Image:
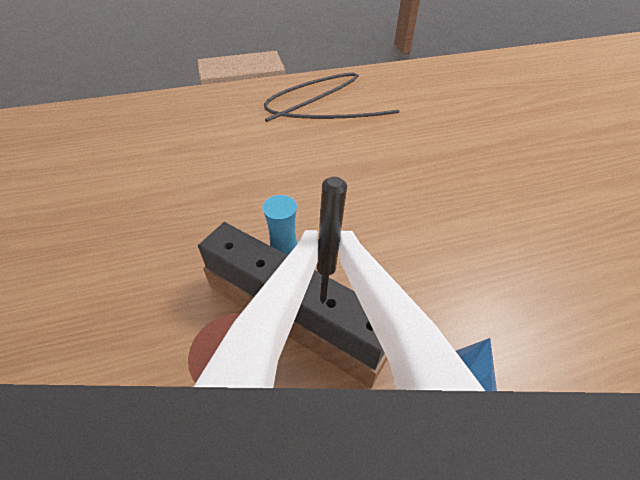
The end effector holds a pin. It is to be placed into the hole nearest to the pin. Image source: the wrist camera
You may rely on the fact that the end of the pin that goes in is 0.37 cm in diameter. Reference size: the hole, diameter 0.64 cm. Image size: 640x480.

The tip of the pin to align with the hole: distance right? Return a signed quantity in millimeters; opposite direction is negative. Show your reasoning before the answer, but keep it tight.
Tip at [322, 303], hole at [331, 303]
Gap along the axis ≈ 8.1 mm
Pushed straight in, it lands at [322, 310]
Its miss has a component of 8.5 px left
Scale that way ≈ 1.66 px/mm
Offset = 8.5 / 1.66 = 5.1 mm
Answer: 5.1
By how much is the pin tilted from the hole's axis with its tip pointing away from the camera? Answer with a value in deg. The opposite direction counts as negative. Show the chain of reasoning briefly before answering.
Tip at [322, 303]
50 mm back along its center line: [328, 250]
If it were straight, that would be at [324, 250]
The difference has a component of 0.2 px closer to the camera
At about 1.64 px/mm, that's 0.2 / 1.64 = 0.1 mm
Its back end leans asin(0.1 / 50) = 0° that way
Answer: 0
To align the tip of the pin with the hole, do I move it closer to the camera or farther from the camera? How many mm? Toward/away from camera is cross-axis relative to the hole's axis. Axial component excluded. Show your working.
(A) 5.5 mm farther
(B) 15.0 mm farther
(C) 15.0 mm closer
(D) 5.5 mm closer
Tip at [322, 303], hole at [331, 303]
Gap along the axis ≈ 8.1 mm
Pushed straight in, it lands at [322, 310]
Its miss has a component of 8.1 px closer to the camera
Scale that way ≈ 1.46 px/mm
Offset = 8.1 / 1.46 = 5.5 mm
Answer: A
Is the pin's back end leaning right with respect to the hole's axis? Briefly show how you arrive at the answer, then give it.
Tip at [322, 303]
50 mm back along its center line: [328, 250]
If it were straight, that would be at [324, 250]
The difference has a component of 4.0 px right
At about 2.09 px/mm, that's 4.0 / 2.09 = 1.9 mm
Its back end leans asin(1.9 / 50) = 2° that way, so its tip points left
Answer: Yes
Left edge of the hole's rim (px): [325, 303]
